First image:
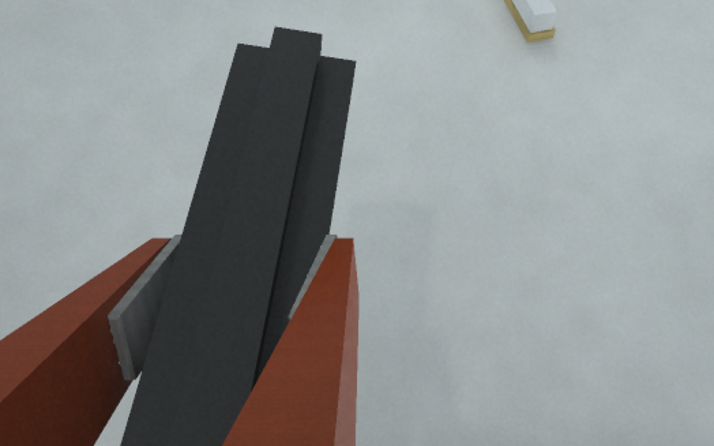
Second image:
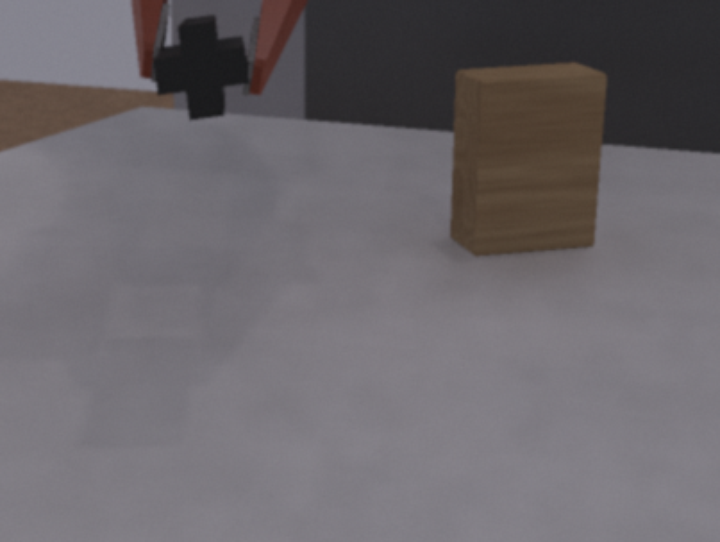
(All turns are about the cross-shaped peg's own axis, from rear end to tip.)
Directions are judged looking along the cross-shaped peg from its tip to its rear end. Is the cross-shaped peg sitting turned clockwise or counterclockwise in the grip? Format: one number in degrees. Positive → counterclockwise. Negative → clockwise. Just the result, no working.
15.6
